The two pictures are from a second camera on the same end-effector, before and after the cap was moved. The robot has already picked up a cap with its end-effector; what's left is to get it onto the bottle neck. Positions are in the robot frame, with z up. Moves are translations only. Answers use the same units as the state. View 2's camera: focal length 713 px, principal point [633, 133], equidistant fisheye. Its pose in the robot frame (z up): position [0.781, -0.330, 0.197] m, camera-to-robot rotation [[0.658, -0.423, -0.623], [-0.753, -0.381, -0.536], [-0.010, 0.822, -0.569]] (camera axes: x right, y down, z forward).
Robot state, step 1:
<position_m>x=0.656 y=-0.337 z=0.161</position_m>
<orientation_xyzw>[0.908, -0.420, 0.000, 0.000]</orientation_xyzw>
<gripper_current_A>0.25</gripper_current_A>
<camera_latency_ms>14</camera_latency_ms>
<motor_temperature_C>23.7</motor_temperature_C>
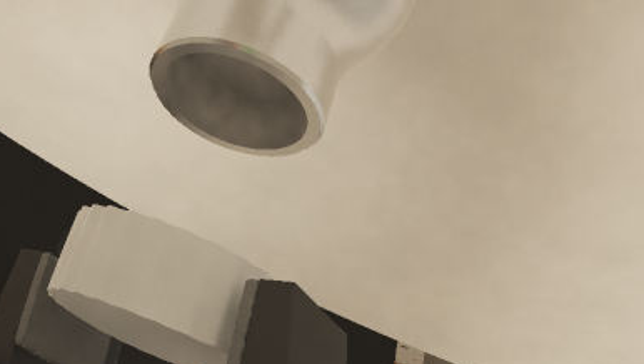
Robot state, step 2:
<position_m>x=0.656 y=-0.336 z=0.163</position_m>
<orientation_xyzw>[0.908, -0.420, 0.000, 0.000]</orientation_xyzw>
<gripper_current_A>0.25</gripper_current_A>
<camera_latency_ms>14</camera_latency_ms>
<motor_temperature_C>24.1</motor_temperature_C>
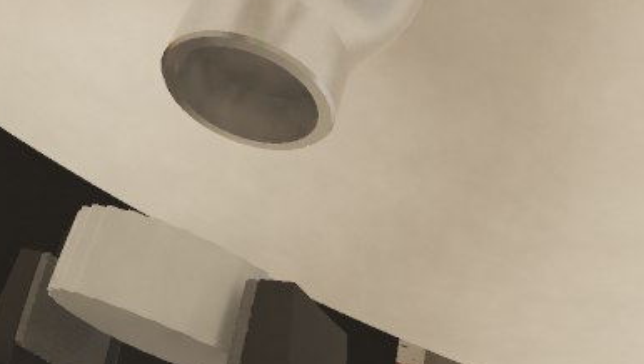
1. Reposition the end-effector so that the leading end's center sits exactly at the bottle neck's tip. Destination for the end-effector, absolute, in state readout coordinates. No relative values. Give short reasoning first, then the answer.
Now at x=0.656 y=-0.336 z=0.163
Move by x=0.008 y=0.000 z=-0.031
x: 0.656 + 0.008 = 0.664
y: -0.336 + 0.000 = -0.336
z: 0.163 - 0.031 = 0.132
So: x=0.664 y=-0.336 z=0.132

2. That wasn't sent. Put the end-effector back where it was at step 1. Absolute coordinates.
x=0.656 y=-0.337 z=0.161
